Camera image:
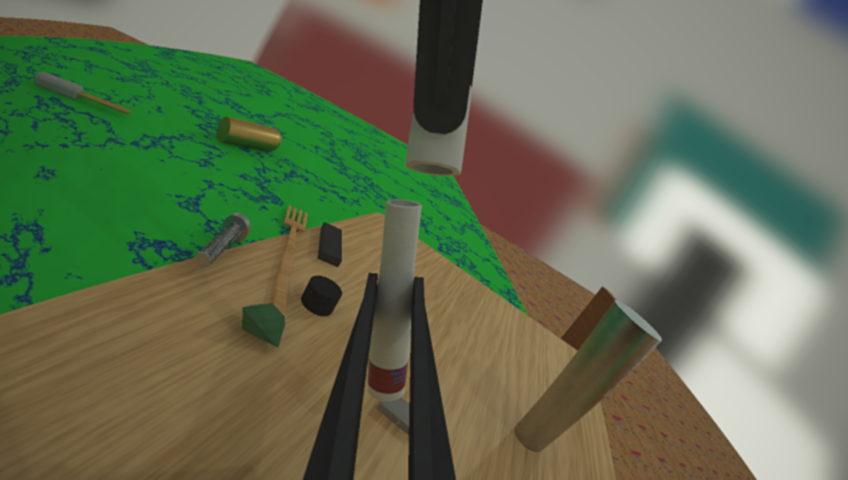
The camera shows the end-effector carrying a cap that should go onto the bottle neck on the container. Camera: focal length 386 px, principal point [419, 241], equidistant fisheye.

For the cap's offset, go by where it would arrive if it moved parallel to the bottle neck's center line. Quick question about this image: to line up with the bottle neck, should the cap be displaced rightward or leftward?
It should be displaced leftward.
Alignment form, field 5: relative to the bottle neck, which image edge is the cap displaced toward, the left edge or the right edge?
Right edge
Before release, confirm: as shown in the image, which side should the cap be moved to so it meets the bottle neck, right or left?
Left
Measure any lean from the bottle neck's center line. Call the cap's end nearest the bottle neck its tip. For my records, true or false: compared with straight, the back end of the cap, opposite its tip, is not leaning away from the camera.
False
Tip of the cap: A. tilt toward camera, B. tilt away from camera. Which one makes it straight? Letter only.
B
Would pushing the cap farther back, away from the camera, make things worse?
No
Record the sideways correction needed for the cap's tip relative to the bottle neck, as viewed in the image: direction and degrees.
Right, 2°
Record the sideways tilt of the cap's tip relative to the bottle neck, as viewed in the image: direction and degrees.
Left, 2°
